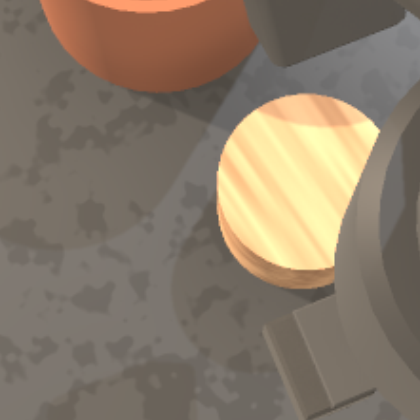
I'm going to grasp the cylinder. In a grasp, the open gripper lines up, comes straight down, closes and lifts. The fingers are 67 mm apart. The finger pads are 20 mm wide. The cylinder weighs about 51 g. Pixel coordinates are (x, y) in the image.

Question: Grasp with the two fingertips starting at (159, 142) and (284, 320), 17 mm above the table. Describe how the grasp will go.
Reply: It slips out as the fingers close.
